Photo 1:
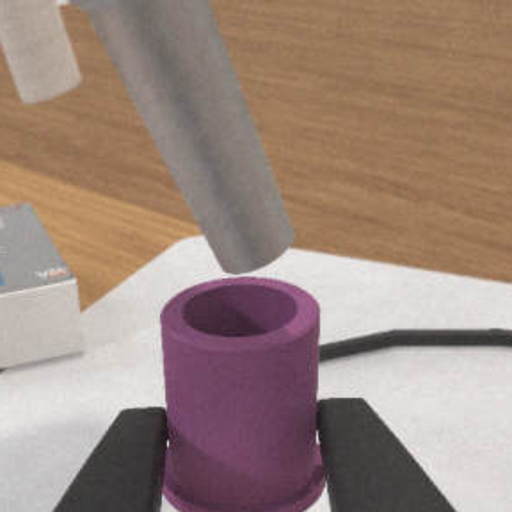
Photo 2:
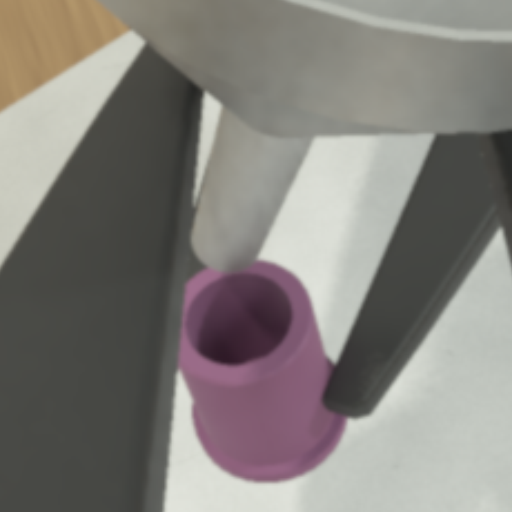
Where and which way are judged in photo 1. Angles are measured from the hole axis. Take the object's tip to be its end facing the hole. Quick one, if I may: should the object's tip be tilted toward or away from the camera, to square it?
Toward

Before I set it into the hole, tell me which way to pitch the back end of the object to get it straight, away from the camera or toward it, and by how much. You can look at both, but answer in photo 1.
Away from the camera by 5°

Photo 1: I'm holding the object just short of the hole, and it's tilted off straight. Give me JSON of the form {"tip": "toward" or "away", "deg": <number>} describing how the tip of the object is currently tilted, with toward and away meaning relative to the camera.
{"tip": "away", "deg": 5}

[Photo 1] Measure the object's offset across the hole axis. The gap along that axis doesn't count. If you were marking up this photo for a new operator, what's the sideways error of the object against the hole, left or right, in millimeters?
Right, 2 mm

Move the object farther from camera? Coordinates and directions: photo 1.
Yes

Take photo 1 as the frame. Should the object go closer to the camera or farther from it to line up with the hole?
Farther

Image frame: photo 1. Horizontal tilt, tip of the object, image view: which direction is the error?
Right
